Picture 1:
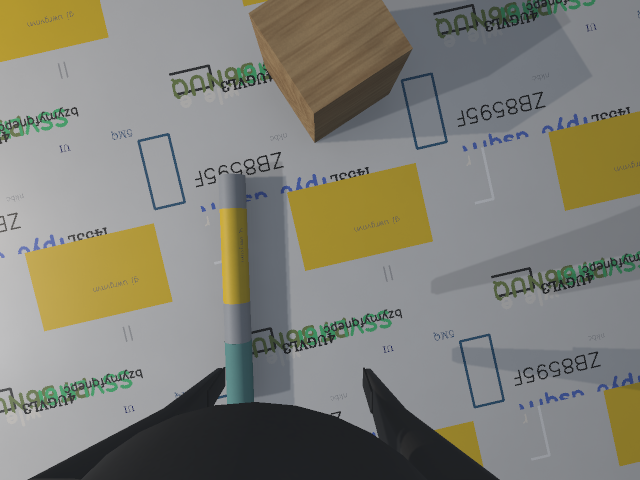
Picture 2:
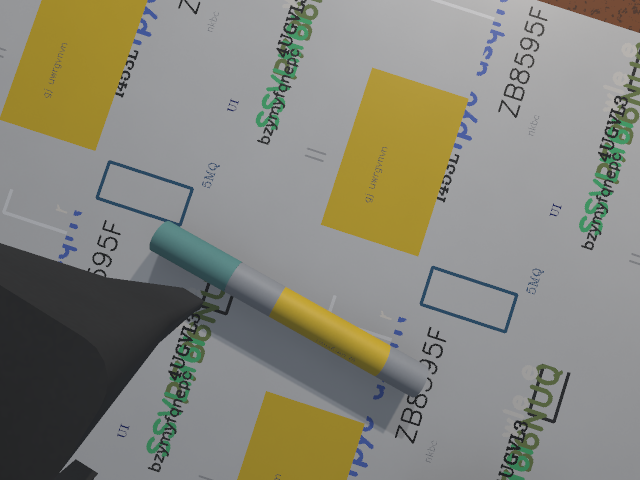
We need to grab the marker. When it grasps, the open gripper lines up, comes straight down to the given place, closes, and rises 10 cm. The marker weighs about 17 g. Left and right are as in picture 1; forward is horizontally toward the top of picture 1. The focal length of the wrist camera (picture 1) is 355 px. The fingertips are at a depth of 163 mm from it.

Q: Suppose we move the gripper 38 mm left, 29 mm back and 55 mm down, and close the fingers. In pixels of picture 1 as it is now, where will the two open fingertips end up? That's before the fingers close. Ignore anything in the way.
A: [187, 386] and [289, 386]

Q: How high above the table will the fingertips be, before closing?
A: 7 mm

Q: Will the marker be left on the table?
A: No.
